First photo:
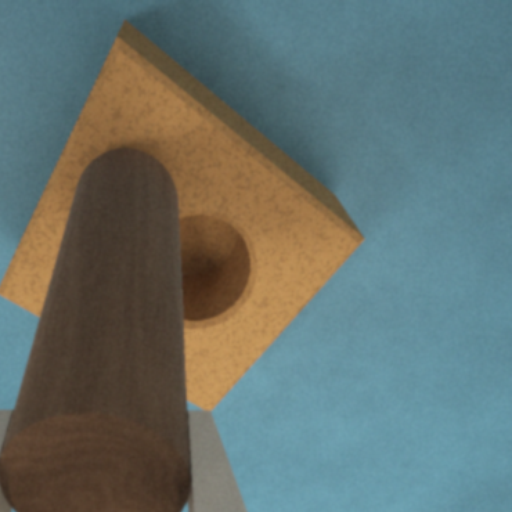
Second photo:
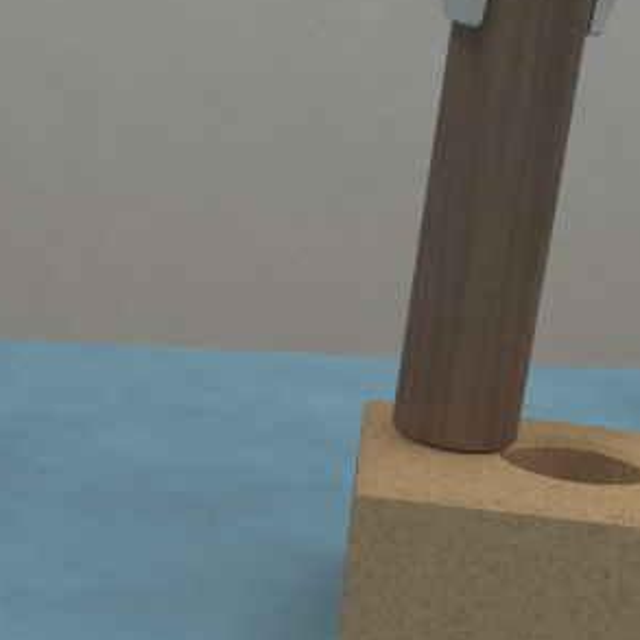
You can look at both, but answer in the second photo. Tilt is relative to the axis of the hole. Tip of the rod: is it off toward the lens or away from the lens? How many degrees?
Away from the lens, 3°
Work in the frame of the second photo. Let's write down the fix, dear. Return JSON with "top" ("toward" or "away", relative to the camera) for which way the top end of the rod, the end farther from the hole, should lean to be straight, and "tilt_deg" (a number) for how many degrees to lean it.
{"top": "away", "tilt_deg": 3}
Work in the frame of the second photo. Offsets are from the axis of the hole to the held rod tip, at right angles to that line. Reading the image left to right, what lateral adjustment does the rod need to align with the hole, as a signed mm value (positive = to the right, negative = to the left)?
+30.8 mm
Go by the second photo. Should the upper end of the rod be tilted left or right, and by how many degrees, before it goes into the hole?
Left, 2 degrees
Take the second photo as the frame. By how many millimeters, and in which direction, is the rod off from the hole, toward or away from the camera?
3.4 mm away from the camera
